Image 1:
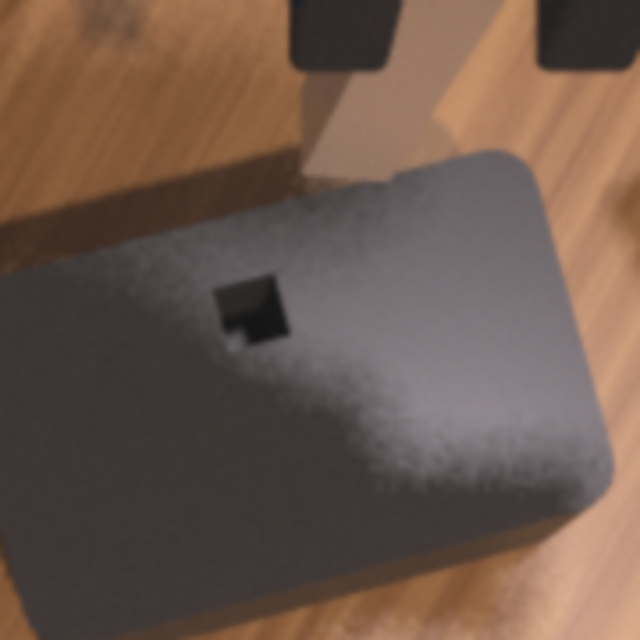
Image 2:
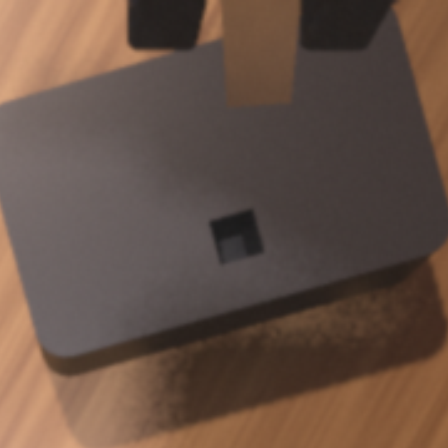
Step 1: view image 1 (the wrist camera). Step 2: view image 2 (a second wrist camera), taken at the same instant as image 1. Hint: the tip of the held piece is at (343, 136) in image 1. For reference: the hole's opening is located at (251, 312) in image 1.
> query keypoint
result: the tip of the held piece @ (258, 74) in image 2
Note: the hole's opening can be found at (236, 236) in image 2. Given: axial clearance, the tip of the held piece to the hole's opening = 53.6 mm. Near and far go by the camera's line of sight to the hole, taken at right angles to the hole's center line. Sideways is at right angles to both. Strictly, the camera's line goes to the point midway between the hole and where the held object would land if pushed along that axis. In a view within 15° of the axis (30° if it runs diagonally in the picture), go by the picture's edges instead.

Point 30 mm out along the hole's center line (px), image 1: (272, 208)
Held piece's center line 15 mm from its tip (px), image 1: (396, 39)
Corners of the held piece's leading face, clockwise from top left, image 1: (304, 93), (381, 101), (382, 179), (304, 172)
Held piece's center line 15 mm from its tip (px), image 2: (259, 15)
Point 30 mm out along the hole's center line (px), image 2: (263, 174)
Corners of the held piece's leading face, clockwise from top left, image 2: (230, 48), (287, 43), (287, 100), (230, 105)
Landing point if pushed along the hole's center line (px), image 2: (212, 215)
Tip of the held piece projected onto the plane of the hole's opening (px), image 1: (286, 343)
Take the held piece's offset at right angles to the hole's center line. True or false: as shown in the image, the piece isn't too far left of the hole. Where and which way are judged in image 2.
False
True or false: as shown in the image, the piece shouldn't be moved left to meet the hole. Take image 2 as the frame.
True
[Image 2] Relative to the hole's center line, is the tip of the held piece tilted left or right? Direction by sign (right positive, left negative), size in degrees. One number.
+7
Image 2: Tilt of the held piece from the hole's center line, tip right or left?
Right
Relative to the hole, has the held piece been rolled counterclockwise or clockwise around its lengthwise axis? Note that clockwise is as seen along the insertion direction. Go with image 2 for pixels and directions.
Clockwise
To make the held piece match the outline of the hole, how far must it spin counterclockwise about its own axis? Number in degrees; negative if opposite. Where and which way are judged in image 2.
+15
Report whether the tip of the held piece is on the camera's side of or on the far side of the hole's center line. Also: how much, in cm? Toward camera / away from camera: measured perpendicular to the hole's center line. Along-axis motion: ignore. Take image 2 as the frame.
Far side, 0.21 cm
